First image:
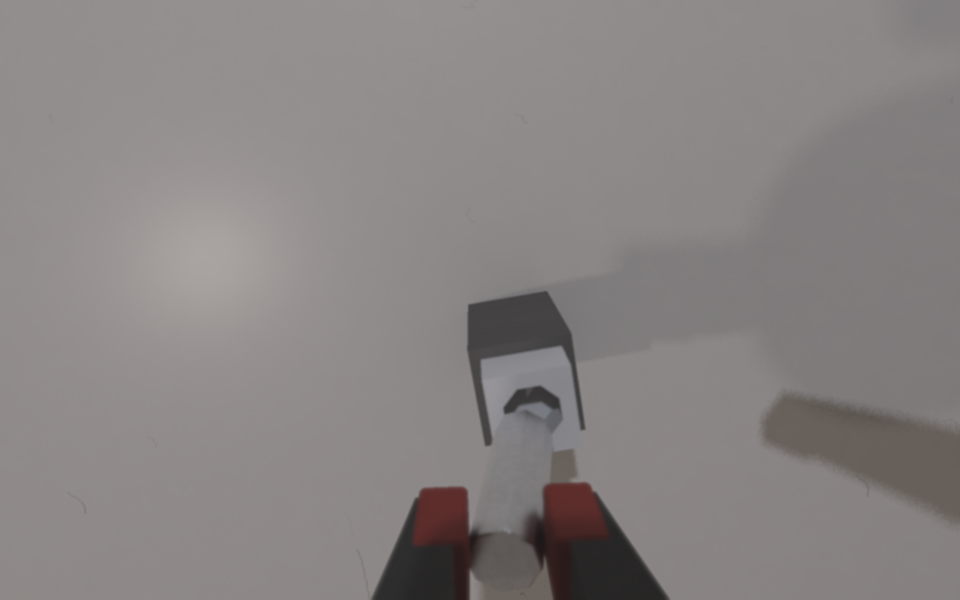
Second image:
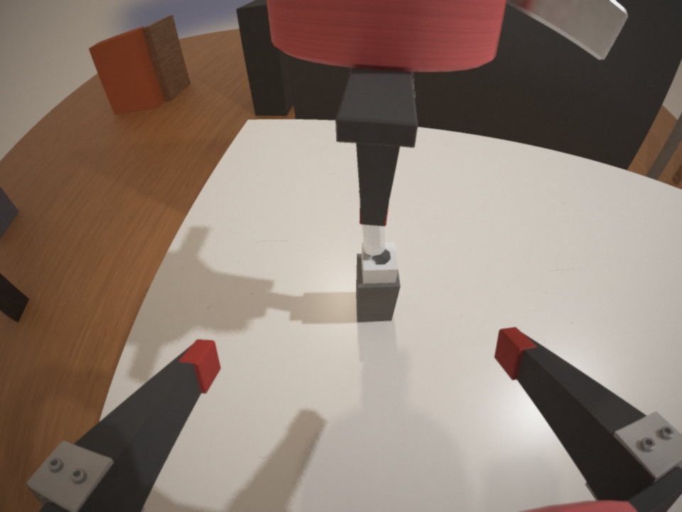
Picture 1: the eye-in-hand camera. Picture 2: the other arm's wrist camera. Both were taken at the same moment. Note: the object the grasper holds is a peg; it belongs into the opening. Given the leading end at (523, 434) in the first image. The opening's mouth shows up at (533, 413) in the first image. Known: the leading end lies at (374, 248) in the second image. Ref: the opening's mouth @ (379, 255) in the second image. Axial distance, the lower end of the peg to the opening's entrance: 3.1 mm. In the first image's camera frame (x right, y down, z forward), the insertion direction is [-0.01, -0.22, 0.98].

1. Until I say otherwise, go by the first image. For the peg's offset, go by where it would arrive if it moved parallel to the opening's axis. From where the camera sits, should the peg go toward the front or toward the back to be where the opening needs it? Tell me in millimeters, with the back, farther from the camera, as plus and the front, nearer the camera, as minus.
-2.9 mm

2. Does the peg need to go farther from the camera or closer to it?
Closer to the camera, by 2.9 mm.
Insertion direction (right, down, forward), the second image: [0.02, 0.61, 0.80]
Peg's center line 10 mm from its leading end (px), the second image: (373, 235)
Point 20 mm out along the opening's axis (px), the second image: (382, 233)
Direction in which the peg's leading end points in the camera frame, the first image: [0.15, -0.33, 0.93]

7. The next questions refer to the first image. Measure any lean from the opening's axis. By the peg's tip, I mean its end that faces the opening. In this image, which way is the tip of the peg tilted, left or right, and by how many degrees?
Right, 11 degrees

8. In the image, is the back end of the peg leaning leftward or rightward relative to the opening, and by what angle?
Leftward, 11°
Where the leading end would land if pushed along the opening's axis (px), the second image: (374, 252)

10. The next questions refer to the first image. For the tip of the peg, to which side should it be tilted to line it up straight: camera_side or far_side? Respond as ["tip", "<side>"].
["tip", "far_side"]
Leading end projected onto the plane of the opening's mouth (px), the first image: (522, 428)
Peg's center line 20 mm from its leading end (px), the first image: (515, 489)
